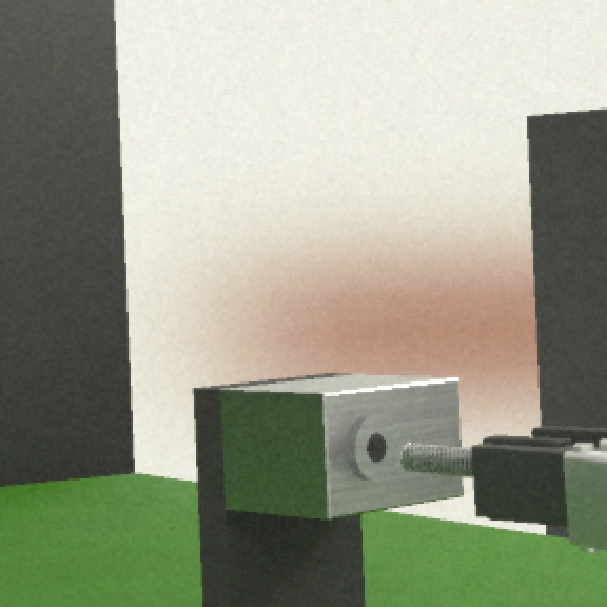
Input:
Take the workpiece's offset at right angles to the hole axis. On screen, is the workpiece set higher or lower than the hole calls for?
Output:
lower
